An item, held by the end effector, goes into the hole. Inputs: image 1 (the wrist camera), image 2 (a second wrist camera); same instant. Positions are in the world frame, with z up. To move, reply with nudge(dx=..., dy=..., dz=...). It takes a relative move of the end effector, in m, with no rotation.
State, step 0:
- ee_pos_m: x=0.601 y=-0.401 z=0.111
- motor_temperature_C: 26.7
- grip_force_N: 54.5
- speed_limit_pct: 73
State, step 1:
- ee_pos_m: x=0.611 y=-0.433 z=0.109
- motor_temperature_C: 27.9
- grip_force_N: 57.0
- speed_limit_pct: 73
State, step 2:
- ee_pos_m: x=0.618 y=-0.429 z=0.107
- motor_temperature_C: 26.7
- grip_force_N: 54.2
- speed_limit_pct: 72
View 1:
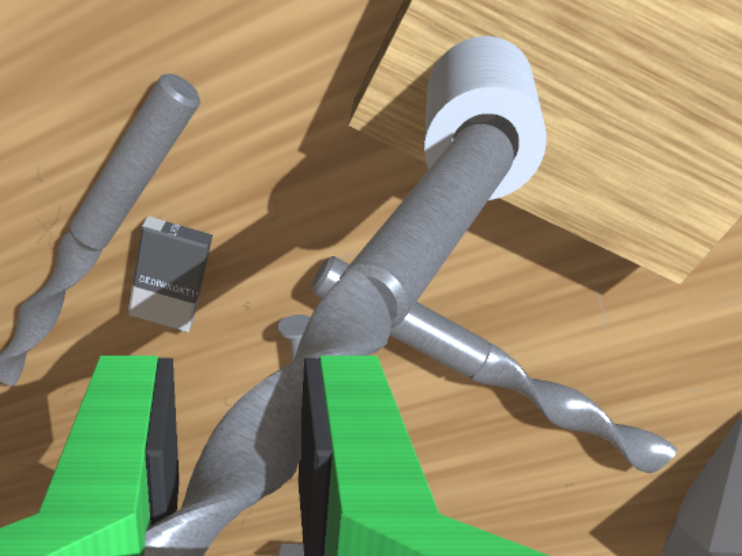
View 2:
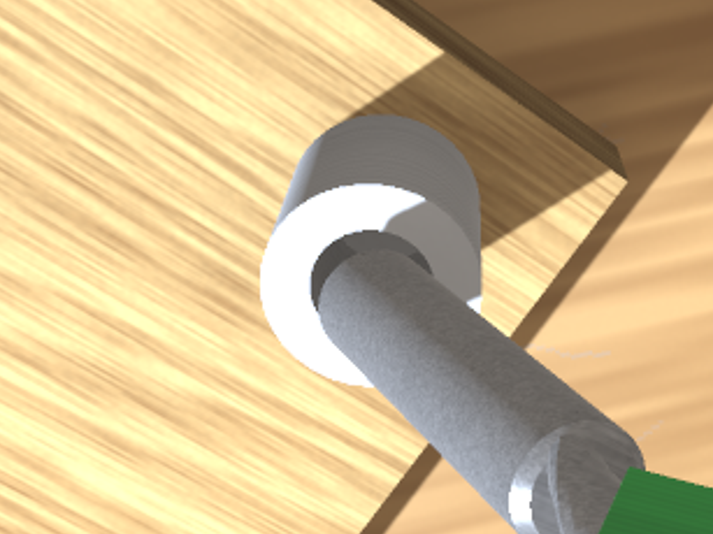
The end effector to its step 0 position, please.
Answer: nudge(dx=-0.017, dy=0.028, dz=0.004)
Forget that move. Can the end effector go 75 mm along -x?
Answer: nudge(dx=-0.075, dy=0.000, dz=0.000)
